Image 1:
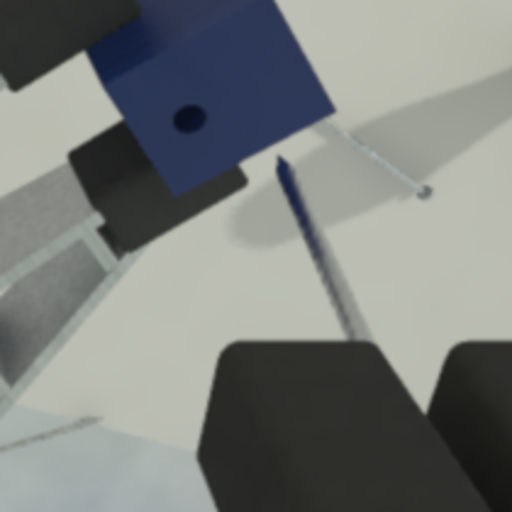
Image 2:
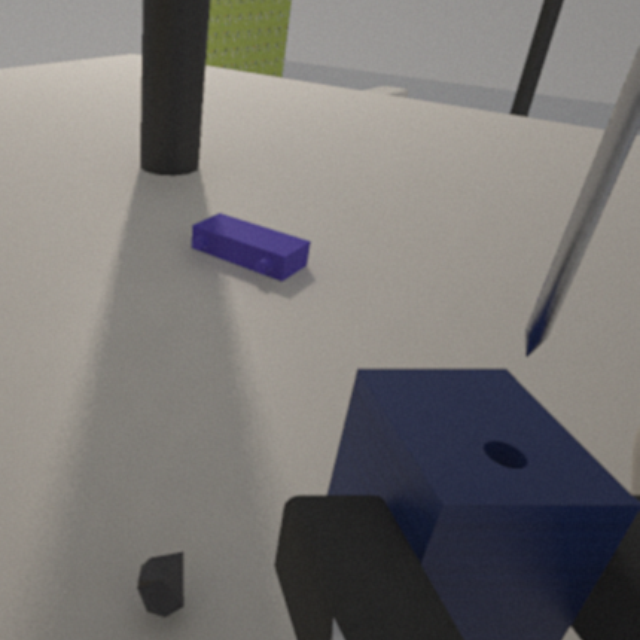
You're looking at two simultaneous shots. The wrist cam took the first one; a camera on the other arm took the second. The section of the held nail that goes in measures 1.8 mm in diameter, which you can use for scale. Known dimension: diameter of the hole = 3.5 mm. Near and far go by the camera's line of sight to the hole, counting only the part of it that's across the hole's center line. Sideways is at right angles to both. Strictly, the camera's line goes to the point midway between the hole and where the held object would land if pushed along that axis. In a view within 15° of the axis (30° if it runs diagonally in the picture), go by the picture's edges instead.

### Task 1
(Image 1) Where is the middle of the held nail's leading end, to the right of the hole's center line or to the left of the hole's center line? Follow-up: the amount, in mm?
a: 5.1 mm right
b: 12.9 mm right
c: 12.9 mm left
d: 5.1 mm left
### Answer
a
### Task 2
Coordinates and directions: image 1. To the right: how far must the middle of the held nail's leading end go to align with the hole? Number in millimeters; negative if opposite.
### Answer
-5.1
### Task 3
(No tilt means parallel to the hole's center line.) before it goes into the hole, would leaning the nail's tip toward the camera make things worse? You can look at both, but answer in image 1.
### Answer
no
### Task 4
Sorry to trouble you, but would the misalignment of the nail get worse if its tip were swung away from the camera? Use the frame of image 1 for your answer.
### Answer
Yes
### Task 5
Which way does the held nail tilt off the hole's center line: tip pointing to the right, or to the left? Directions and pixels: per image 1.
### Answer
right
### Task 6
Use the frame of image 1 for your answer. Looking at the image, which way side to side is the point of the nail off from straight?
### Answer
Right
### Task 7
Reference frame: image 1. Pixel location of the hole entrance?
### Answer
x=189, y=119
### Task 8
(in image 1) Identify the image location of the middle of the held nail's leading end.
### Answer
x=278, y=155
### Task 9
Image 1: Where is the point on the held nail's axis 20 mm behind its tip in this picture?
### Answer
x=344, y=304
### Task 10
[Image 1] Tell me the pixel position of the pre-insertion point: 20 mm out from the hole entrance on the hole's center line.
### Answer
x=271, y=251
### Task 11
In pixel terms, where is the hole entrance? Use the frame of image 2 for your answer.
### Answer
x=505, y=454
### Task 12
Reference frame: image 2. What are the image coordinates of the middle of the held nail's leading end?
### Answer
x=527, y=355
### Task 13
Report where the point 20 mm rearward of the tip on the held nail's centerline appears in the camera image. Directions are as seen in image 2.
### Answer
x=610, y=158
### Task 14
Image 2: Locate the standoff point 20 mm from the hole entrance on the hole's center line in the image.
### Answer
x=588, y=256
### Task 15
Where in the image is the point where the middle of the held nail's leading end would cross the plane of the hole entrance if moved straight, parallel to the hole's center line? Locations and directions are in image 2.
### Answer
x=503, y=415
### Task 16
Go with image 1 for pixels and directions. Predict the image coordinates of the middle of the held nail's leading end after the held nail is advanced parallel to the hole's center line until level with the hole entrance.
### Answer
x=248, y=114
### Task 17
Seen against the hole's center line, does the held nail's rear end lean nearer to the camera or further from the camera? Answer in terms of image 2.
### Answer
nearer
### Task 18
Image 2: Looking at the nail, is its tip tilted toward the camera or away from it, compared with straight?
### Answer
away
